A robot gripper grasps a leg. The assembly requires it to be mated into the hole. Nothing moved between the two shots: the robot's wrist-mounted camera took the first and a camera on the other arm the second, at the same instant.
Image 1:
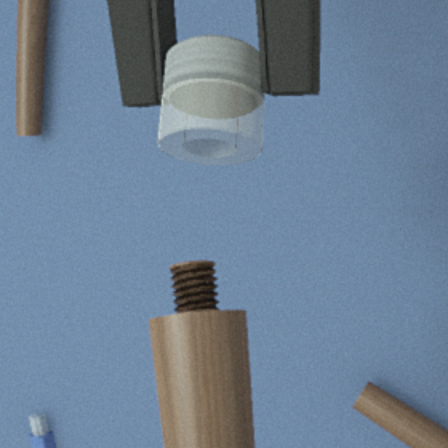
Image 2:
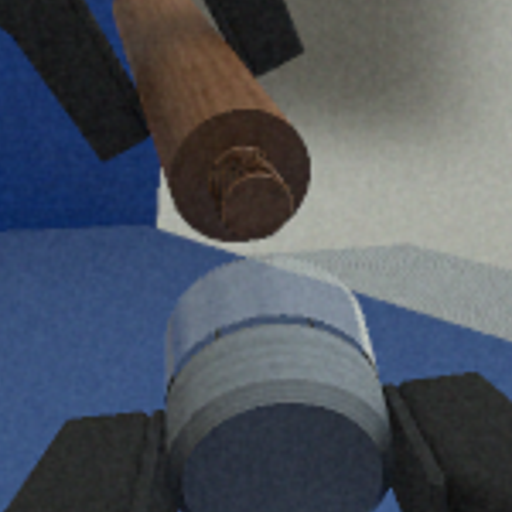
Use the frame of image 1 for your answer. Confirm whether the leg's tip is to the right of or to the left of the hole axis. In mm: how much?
left, 2 mm
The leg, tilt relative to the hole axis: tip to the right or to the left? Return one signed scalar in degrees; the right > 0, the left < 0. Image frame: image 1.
-10
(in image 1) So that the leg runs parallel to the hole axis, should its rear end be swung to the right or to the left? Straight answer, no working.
left
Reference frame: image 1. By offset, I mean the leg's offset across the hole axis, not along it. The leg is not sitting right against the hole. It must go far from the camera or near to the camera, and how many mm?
Far from the camera, by 2 mm.
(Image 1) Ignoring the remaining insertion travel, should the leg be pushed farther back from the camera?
Yes.
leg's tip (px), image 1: (192, 264)
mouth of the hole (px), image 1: (209, 148)
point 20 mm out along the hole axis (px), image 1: (203, 235)
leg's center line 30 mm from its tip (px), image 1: (206, 407)
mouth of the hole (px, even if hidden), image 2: (265, 340)
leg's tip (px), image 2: (257, 208)
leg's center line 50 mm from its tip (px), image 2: (194, 90)
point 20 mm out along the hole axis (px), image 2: (254, 250)
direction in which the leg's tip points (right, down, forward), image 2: [0.17, 0.40, -0.90]
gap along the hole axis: 27 mm
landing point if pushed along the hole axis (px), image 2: (273, 322)
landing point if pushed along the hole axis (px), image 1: (201, 144)
